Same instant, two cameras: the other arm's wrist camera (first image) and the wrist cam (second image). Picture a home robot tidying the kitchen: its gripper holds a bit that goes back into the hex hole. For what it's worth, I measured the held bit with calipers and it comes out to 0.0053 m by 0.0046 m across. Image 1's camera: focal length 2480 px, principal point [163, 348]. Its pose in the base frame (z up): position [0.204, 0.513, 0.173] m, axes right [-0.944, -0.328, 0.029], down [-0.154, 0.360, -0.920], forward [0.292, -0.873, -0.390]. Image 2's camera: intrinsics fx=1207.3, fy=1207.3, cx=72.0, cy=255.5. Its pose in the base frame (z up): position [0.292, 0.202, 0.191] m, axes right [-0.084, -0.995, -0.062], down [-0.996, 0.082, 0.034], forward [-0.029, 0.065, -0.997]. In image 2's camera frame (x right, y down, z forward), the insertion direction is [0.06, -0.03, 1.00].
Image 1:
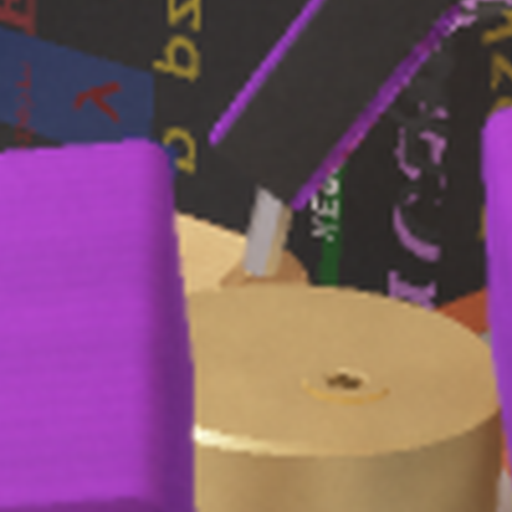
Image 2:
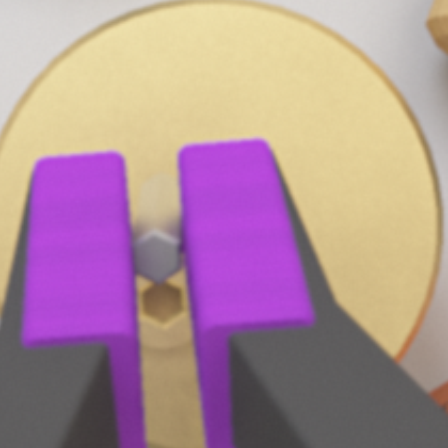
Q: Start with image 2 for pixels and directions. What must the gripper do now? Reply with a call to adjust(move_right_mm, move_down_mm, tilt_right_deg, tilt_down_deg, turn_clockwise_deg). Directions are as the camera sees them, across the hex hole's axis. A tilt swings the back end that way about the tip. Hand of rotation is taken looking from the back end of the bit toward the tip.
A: adjust(0.2, 13.9, 2, -12, 0)
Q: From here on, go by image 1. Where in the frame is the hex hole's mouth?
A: [346, 379]
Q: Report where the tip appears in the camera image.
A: [258, 269]
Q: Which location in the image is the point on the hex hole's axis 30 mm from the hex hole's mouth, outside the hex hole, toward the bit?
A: [359, 177]
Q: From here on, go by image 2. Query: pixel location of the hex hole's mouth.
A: [162, 302]
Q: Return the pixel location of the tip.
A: [162, 192]
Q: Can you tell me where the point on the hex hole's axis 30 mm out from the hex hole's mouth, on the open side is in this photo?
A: [165, 322]
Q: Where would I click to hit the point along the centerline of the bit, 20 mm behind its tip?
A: [159, 229]
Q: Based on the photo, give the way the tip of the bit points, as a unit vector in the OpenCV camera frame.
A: [0.09, -0.24, 0.97]
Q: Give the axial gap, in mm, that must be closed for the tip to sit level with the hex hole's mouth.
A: 14.0 mm
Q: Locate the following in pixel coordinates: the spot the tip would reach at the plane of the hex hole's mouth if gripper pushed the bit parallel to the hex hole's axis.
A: [161, 194]
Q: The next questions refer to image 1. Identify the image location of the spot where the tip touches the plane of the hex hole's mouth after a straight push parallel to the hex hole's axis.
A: [254, 361]
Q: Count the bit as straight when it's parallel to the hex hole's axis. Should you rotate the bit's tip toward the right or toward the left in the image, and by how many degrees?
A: Toward the right, 10°
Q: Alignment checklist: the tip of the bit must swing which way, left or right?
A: right
